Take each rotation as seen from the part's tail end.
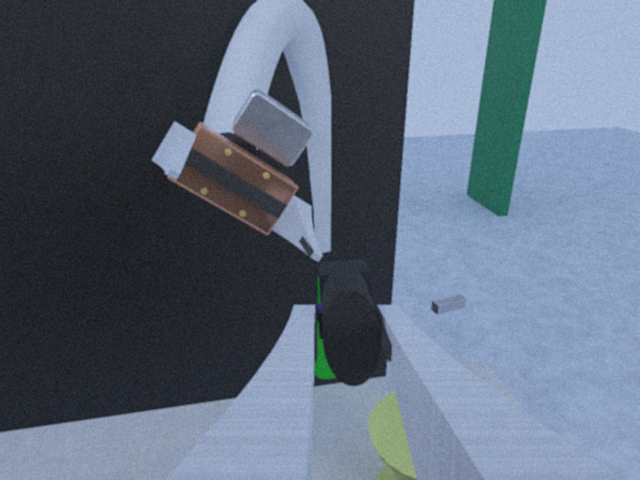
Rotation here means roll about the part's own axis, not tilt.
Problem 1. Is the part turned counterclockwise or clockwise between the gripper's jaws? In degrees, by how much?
4.1° counterclockwise
